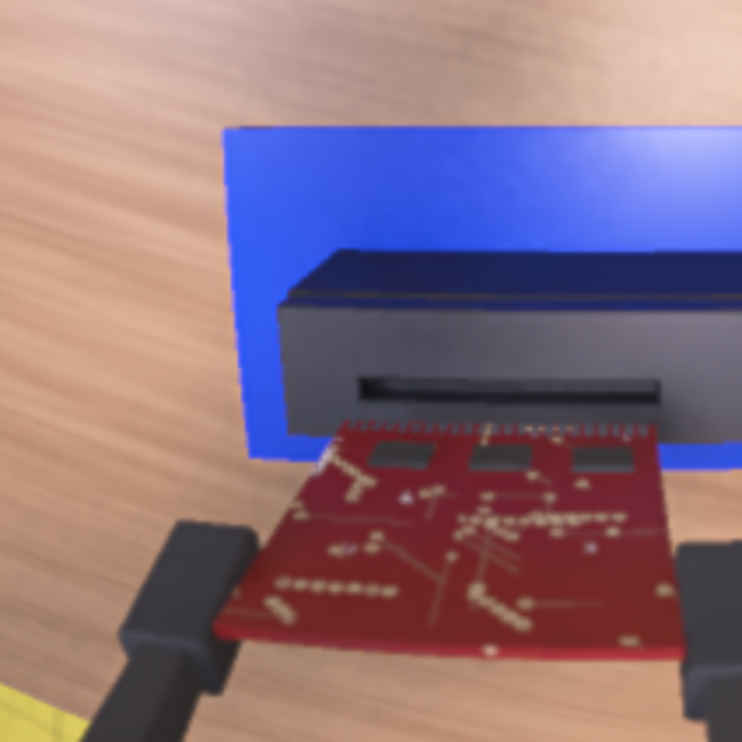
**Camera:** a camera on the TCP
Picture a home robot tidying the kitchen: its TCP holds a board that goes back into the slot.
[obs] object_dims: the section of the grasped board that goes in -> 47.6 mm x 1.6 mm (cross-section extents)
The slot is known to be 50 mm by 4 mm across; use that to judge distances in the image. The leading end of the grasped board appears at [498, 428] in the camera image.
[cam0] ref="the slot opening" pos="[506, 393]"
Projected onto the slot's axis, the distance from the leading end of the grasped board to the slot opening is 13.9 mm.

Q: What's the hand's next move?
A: It's lined up and straight, so guide it straight in.
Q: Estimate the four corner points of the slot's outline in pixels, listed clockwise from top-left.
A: [358, 378], [658, 382], [658, 405], [360, 400]
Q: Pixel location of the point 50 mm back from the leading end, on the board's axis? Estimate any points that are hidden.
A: [452, 608]
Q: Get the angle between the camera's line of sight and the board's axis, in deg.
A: 23.7 degrees
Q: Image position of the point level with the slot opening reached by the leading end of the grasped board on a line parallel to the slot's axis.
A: [506, 396]
